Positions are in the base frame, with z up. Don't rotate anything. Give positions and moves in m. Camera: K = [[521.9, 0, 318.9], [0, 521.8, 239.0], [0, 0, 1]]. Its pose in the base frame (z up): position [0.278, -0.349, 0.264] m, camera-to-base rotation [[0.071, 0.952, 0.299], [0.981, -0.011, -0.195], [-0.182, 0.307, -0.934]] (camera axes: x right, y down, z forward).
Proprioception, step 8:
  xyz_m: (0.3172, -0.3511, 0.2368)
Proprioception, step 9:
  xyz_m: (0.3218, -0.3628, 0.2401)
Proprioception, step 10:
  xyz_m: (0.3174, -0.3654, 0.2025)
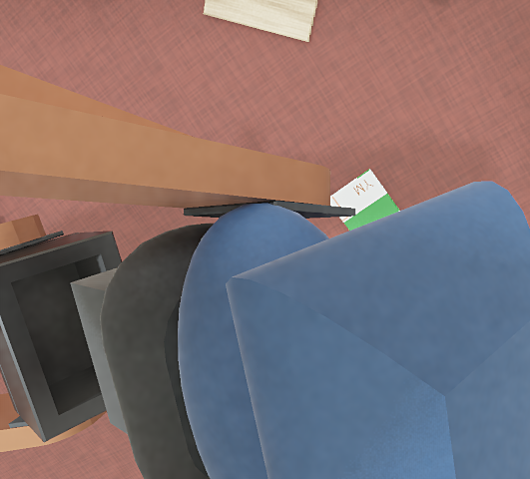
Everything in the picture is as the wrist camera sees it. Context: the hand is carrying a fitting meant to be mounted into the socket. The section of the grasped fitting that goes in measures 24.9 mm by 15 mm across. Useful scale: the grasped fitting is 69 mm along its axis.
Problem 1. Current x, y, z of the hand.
(0.3174, -0.3654, 0.2025)
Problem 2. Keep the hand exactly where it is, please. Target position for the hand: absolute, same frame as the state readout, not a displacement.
(0.3174, -0.3654, 0.2025)
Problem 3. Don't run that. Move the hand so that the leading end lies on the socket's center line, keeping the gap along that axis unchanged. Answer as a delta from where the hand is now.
(-0.0008, -0.0029, 0.0037)
